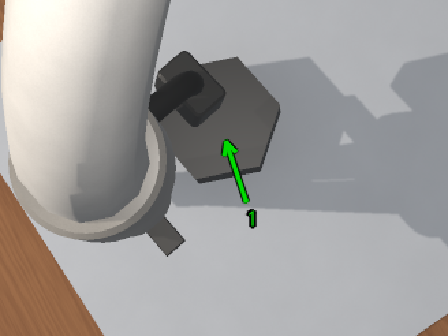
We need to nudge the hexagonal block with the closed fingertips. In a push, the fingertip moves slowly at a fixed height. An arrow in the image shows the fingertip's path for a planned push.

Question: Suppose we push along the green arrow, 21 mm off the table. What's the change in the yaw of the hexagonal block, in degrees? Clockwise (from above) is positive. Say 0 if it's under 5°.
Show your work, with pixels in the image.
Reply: The push goes from (246, 200) to (226, 142).
In the image, it goes mostly up.
The center of mass is at (218, 121).
The push's line passes through the center of mass.
Pushing up, through the center of mass, slides it with almost no turn.
Answer: 0
